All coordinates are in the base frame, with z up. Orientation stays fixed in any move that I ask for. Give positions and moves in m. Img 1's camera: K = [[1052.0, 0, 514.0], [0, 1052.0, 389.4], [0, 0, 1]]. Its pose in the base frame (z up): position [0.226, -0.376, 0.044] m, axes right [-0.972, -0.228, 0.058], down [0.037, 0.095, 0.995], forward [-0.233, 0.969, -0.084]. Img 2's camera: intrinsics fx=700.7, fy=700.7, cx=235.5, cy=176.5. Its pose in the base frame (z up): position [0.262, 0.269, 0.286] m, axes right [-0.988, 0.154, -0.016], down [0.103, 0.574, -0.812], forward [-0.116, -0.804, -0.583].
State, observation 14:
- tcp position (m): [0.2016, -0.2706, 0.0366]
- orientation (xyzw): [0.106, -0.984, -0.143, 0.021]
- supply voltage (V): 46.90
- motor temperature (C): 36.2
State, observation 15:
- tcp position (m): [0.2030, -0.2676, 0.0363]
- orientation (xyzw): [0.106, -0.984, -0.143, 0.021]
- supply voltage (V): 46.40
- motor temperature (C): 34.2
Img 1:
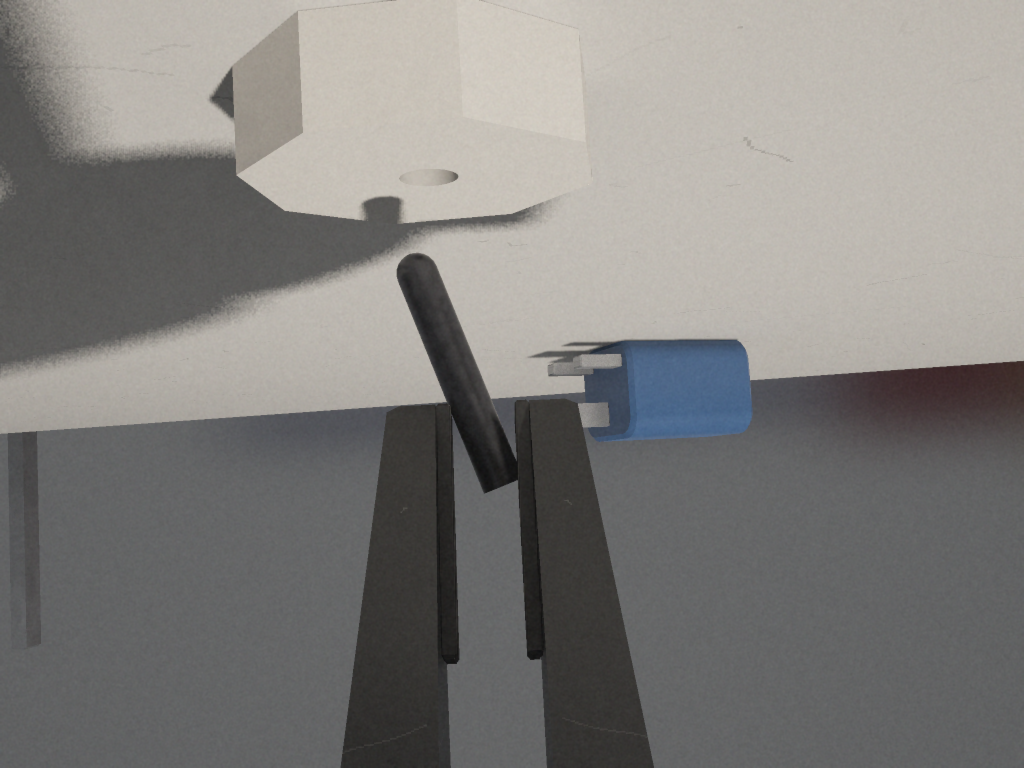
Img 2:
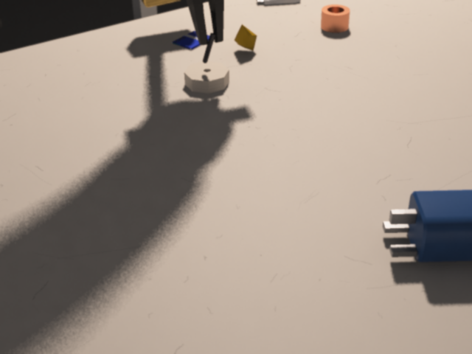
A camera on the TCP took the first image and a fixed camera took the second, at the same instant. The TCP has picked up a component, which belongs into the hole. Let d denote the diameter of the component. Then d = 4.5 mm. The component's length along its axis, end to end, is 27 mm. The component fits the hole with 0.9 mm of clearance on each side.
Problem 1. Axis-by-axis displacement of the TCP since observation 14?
[0.0014, 0.0030, -0.0003]

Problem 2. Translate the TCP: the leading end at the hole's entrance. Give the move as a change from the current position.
[-0.0022, -0.0017, -0.0080]

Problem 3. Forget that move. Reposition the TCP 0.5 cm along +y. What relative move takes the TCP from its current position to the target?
[0.0000, 0.0050, 0.0000]
